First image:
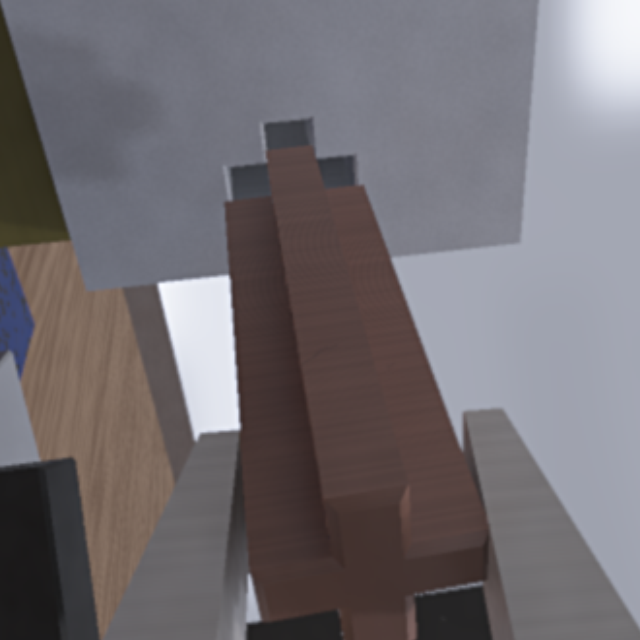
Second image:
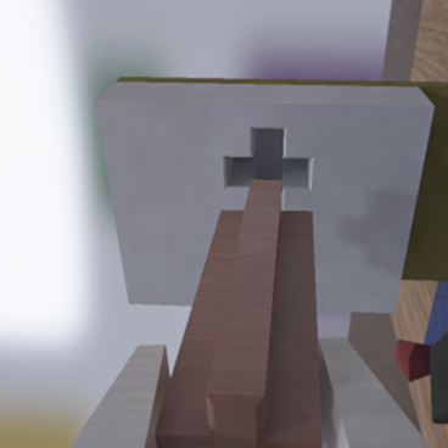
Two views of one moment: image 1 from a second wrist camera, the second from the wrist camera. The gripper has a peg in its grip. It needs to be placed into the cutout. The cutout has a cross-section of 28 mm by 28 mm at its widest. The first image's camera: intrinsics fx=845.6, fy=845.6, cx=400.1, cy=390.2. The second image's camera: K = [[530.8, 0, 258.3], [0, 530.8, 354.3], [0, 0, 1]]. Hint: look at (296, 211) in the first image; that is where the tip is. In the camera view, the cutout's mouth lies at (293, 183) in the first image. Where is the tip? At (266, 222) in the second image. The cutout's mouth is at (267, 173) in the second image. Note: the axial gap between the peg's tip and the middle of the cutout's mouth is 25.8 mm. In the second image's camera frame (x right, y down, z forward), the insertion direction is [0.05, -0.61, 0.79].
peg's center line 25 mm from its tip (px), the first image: (310, 275)
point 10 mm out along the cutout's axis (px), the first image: (297, 203)
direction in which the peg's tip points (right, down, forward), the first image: [-0.19, -0.61, 0.77]
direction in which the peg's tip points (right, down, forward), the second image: [0.06, -0.61, 0.79]
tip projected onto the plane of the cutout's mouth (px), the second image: (270, 191)
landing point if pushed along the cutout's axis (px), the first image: (286, 158)

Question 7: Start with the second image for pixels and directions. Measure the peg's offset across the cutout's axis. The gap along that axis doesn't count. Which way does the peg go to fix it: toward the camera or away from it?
Toward the camera, 5.9 mm.

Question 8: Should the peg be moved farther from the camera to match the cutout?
No

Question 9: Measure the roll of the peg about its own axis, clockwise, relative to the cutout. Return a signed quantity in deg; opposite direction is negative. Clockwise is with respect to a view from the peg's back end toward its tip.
-1
